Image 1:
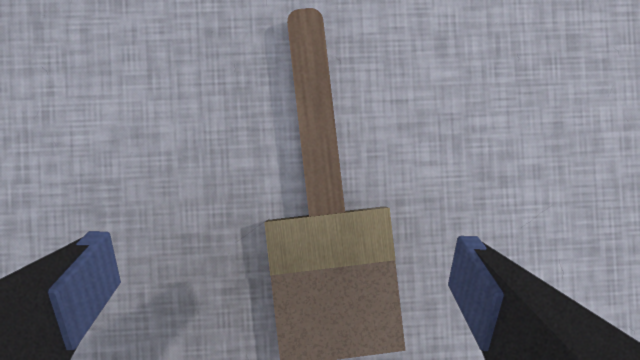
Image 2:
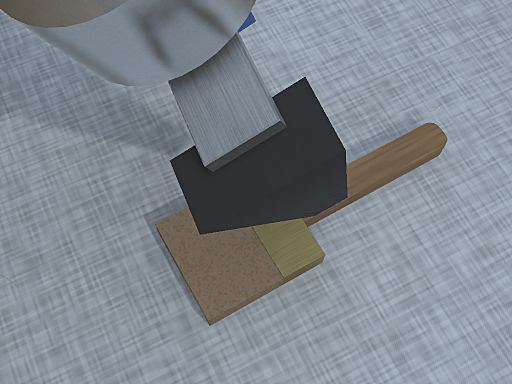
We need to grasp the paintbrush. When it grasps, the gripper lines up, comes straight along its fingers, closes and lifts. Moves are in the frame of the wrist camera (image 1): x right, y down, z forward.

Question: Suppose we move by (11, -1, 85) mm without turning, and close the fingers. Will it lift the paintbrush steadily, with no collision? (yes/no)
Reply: yes

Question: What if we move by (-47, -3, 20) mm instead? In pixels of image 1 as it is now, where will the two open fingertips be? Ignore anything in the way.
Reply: (5, 234) and (290, 237)

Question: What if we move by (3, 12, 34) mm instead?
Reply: (175, 272) and (428, 274)

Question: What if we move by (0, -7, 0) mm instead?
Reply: (116, 231) and (451, 235)
